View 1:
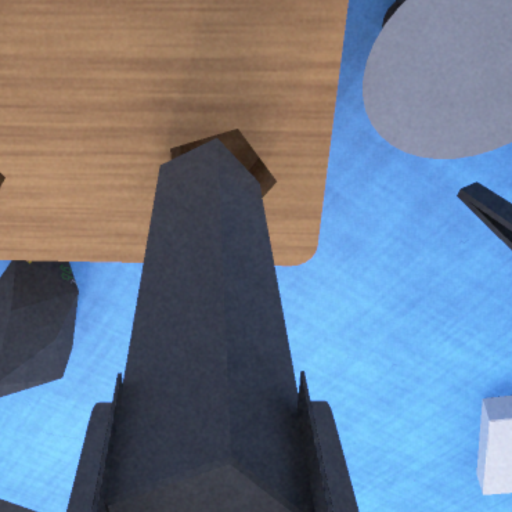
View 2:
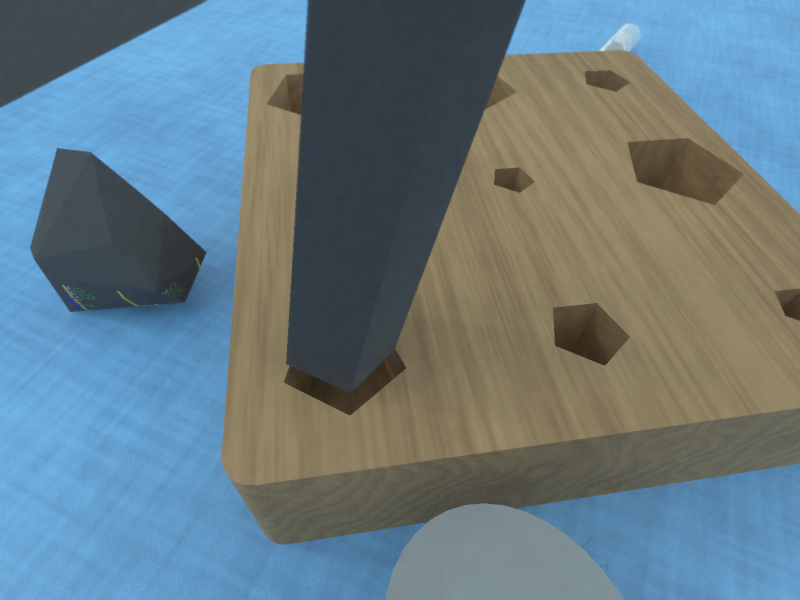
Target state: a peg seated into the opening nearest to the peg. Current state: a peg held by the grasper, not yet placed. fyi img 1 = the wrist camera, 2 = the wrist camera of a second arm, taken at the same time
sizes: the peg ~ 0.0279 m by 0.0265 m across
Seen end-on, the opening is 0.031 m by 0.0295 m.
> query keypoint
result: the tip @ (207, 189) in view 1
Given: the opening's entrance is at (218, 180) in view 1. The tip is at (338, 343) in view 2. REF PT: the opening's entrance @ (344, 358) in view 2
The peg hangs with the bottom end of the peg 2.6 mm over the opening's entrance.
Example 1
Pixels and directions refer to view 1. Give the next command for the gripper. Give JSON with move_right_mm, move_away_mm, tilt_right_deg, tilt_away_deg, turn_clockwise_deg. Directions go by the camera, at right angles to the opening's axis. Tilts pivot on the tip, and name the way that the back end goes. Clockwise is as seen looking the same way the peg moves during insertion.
{"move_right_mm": 3.1, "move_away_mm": -1.4, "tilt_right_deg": -2, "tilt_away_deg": 10, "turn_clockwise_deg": 7}
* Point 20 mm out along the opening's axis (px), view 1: (215, 220)
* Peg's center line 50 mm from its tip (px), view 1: (207, 274)
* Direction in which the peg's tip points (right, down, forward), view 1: [0.00, -0.57, 0.82]
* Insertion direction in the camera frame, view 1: [0.06, -0.70, 0.71]
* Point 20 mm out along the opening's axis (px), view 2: (339, 310)
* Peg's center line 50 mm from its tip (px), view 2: (369, 194)
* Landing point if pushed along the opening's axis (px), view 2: (338, 348)
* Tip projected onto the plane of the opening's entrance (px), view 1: (207, 184)
